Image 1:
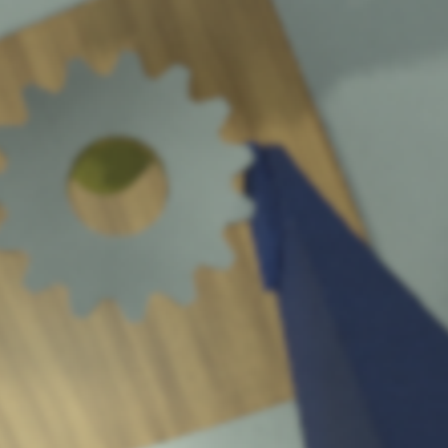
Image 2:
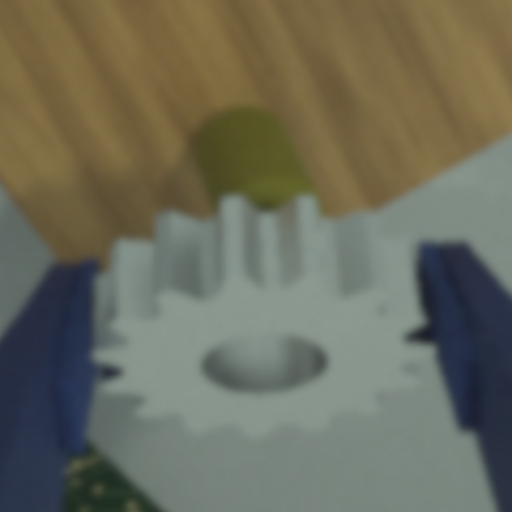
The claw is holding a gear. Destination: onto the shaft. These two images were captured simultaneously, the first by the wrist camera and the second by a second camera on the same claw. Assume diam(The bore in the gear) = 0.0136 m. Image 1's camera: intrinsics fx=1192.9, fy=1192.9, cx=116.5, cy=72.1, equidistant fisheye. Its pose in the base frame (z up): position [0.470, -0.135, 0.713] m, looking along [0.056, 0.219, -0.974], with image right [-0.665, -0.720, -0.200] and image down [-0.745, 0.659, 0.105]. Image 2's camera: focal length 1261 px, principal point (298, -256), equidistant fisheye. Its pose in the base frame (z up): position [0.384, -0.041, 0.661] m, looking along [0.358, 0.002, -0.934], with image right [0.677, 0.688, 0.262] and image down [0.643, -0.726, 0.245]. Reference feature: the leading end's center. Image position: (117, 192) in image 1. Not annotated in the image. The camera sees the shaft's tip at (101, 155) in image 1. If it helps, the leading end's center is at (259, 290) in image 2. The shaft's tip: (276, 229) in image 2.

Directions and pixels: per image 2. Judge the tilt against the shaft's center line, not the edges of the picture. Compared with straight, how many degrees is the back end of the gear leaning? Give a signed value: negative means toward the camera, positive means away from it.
+15°
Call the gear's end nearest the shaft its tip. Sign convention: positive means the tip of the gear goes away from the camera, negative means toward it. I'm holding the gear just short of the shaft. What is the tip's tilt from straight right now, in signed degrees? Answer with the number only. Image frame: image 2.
-15
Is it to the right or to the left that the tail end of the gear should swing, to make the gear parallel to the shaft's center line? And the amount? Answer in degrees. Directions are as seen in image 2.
right, 15°
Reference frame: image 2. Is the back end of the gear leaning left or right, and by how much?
Left, 15°
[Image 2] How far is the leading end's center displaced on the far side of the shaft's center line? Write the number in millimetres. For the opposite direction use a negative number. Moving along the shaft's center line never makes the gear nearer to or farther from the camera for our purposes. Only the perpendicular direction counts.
-3.9
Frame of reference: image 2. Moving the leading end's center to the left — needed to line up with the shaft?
no
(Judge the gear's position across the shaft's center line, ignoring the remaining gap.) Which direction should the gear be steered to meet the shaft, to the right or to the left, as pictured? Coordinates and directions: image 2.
It should be steered to the right.
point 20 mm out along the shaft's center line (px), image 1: (70, 181)
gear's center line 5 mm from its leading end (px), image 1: (118, 189)
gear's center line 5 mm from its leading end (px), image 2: (262, 327)
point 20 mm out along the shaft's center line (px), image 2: (322, 331)
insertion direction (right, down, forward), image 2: [-0.26, -0.25, 0.93]
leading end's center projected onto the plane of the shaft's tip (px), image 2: (232, 219)
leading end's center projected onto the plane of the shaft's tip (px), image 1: (136, 174)
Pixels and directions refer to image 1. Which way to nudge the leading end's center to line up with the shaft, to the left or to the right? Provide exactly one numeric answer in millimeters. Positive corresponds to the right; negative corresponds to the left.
-5.4
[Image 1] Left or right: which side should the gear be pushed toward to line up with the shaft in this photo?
left
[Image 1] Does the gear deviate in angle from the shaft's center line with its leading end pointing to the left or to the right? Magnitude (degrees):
left, 11°
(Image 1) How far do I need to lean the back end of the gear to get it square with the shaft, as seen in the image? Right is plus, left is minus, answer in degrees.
-11°
